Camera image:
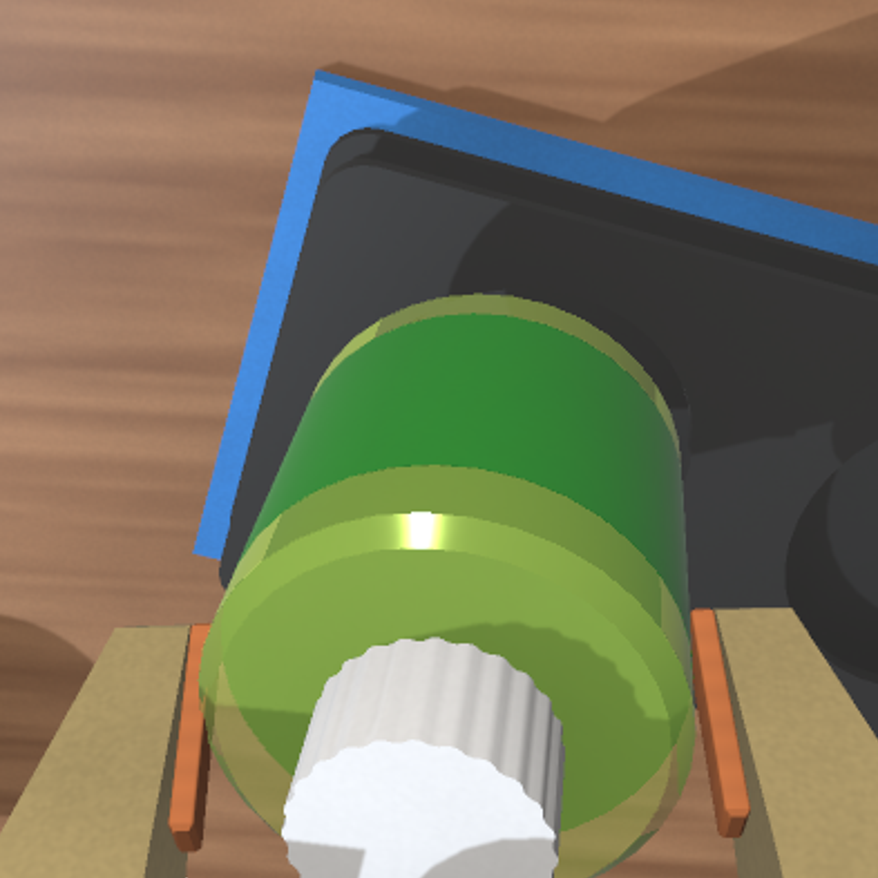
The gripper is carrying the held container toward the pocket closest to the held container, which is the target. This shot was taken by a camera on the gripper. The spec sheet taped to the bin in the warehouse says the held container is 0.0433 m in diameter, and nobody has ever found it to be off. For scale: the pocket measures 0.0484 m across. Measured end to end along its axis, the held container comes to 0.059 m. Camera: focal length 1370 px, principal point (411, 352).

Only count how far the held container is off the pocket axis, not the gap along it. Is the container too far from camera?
No

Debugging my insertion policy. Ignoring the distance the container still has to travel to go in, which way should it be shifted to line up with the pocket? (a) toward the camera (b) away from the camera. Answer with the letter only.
b

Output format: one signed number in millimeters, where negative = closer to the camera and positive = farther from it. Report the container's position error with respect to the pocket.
-15

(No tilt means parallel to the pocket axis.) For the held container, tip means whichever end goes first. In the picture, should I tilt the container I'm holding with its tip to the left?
Yes

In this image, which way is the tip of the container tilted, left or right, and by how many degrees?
Right, 8 degrees

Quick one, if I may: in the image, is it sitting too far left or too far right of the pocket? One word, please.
left

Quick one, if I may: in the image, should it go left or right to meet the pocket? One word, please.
right

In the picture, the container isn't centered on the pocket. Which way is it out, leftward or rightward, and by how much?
Leftward, 3 mm
